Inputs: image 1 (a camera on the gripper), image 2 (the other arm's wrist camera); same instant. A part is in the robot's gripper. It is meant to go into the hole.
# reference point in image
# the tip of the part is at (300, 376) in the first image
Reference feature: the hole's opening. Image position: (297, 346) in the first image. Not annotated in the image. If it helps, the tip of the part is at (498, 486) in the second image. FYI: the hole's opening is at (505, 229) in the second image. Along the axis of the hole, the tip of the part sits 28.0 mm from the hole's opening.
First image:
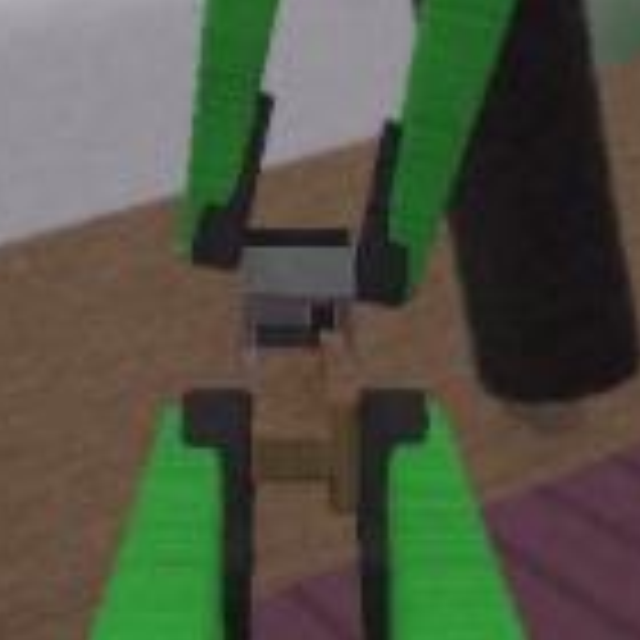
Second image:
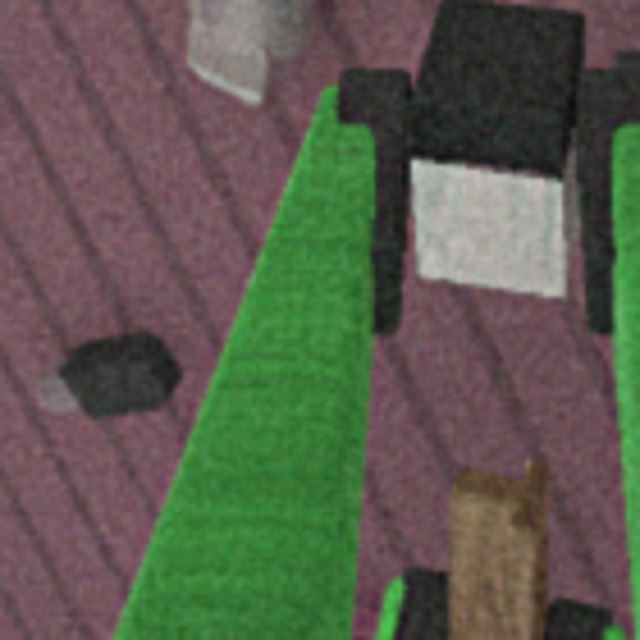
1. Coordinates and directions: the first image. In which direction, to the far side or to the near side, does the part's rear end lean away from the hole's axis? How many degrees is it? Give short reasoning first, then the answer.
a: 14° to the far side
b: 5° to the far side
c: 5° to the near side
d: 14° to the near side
If it were straight, the part would be seen about 24° from end-on
It's seen about 10° from end-on
Its rear end leans 24 - 10 = 14° to the near side, so its tip points to the far side
=> d
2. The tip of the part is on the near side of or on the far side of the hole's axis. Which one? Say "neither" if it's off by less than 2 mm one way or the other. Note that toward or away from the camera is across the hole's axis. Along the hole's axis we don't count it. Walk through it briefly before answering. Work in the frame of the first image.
The first image: tip at (300, 376), hole at (297, 346)
The second image: tip at (498, 486), hole at (505, 229)
Let g be the gap along the axis, d the offset away from the first image's camera, and s the offset to the right in the first image
s ≈ 0.4 mm
In the first image it looks 3.0 mm out along the axis: 0.39 g + 0.92 d = 3.0
In the second image it looks 24.6 mm out along the axis: 0.65 g - 0.74 d + 0.18 s = 24.6
Solving: g = 28.0 mm, d = -8.6 mm
=> near side
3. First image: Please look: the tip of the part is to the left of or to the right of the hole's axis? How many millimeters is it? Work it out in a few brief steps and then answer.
Tip at (300, 376), hole at (297, 346)
Gap along the axis ≈ 28.0 mm
Pushed straight in, it lands at (299, 281)
Its miss has a component of 2.9 px right
Scale that way ≈ 7.93 px/mm
Offset = 2.9 / 7.93 = 0.4 mm
=> right, 0.4 mm
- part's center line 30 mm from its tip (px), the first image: (304, 436)
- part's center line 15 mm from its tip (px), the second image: (496, 607)
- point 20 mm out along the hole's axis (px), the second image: (510, 362)
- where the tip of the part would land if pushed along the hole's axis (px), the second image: (491, 300)
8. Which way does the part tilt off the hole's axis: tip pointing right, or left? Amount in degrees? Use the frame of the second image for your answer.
right, 3°
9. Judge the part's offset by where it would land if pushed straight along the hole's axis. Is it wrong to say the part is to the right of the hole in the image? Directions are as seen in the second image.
Yes
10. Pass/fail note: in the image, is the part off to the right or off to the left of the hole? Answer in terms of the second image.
Off to the left
